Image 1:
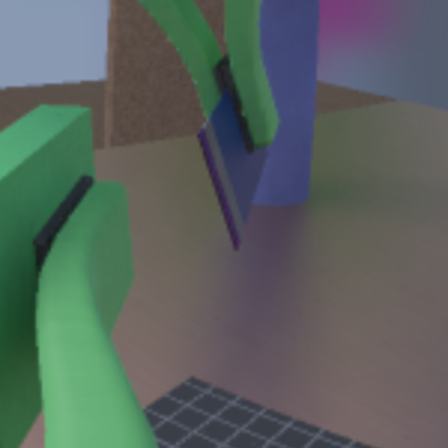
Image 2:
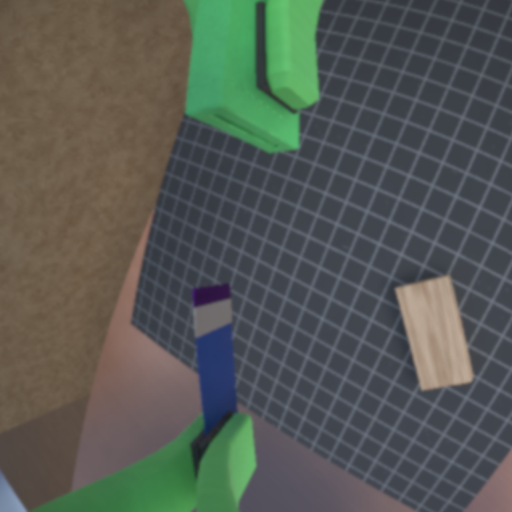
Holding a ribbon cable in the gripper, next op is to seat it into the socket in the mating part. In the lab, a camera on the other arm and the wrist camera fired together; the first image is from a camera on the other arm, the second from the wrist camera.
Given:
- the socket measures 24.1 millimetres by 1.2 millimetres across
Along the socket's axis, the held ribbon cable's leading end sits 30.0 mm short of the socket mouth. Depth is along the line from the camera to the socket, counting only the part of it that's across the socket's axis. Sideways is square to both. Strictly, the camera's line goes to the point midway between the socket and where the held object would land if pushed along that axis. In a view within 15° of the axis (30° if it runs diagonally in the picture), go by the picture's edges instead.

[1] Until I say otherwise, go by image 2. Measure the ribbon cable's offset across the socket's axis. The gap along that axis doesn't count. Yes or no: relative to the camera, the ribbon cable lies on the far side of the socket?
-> Yes
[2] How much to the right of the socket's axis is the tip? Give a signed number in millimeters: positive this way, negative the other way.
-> -7.4
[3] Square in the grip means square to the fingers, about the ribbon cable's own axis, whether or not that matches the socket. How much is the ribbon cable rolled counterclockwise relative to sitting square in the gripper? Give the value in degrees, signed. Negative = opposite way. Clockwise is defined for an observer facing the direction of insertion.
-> 0.0
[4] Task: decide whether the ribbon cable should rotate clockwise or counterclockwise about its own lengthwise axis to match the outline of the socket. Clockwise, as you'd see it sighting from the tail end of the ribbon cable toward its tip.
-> Counterclockwise
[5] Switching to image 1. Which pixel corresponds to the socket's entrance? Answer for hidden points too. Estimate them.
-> [75, 206]
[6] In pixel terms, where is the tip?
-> [217, 194]
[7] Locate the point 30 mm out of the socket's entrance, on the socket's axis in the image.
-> [133, 142]
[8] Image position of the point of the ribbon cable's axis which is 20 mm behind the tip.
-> [234, 156]
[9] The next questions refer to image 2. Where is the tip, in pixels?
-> [213, 285]
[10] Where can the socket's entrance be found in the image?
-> [249, 133]
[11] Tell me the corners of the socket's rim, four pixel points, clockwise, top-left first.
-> [210, 116], [216, 114], [279, 147], [274, 148]
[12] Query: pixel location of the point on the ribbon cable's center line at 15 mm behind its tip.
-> [216, 350]
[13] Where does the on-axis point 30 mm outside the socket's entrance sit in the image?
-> [248, 287]
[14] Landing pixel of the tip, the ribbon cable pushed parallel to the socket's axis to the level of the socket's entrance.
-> [213, 155]
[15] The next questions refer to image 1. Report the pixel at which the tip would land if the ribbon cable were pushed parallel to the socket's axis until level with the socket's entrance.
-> [181, 273]
